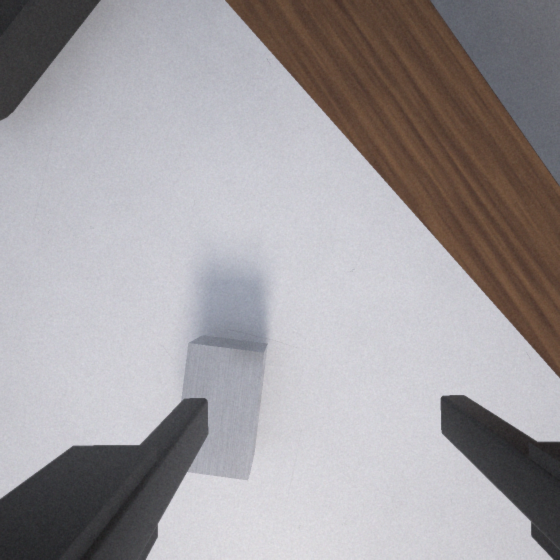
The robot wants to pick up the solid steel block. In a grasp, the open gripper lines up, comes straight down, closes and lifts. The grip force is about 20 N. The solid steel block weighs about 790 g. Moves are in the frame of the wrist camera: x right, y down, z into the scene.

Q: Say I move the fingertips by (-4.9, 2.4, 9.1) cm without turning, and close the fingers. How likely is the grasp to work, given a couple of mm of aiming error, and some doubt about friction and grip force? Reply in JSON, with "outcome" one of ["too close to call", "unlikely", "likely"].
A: {"outcome": "likely"}

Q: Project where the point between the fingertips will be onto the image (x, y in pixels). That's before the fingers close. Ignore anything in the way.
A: (222, 404)

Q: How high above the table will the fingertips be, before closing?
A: 2.1 cm
